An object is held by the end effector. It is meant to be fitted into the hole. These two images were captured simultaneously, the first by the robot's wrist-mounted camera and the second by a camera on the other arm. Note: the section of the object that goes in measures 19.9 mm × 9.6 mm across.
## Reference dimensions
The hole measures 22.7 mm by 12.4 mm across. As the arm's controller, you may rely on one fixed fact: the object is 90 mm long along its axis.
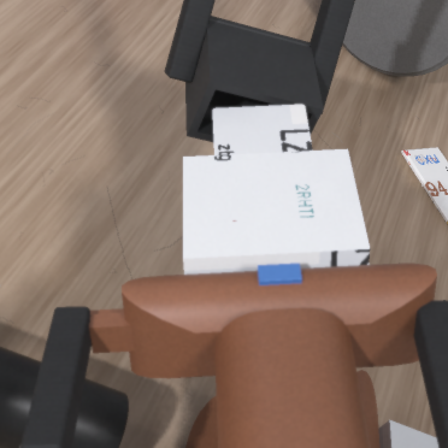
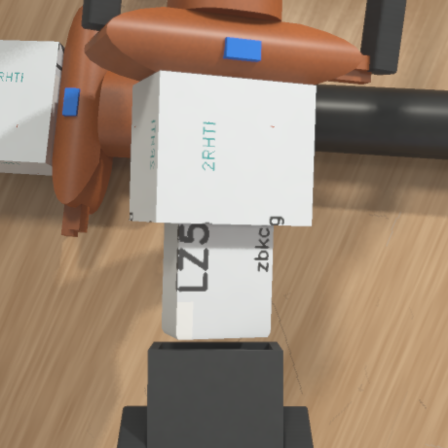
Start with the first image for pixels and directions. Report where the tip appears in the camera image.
[258, 123]

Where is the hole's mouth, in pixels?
[254, 122]

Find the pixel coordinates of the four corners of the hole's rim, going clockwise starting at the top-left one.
[215, 89], [312, 113], [291, 154], [197, 131]

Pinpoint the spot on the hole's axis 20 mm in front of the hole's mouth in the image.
[261, 185]

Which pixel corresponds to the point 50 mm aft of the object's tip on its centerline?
[276, 291]

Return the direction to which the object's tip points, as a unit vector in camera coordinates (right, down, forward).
[-0.06, -0.56, 0.82]

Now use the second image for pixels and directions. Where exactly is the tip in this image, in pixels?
[215, 334]

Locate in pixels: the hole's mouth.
[215, 345]

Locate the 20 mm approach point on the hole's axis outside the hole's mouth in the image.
[215, 248]

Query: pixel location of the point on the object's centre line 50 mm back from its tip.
[222, 87]

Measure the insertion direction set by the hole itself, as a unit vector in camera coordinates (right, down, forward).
[0.00, 1.00, -0.03]

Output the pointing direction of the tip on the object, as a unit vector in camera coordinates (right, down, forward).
[-0.03, 1.00, 0.02]

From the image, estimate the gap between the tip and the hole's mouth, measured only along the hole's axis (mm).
2 mm

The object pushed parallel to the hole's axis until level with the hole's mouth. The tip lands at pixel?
[215, 347]

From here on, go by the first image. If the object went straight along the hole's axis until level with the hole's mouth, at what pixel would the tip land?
[257, 116]

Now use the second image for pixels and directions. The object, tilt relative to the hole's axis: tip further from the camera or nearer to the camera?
Further

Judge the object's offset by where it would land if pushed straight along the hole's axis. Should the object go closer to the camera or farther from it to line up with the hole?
Farther

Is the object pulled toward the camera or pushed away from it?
pulled

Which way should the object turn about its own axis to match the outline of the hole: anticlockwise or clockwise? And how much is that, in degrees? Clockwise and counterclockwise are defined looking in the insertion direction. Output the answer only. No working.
Clockwise, 21.0 deg

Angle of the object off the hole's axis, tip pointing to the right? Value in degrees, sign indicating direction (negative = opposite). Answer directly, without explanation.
-1.5

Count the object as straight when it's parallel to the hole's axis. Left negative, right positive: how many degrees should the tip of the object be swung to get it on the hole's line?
1.5°
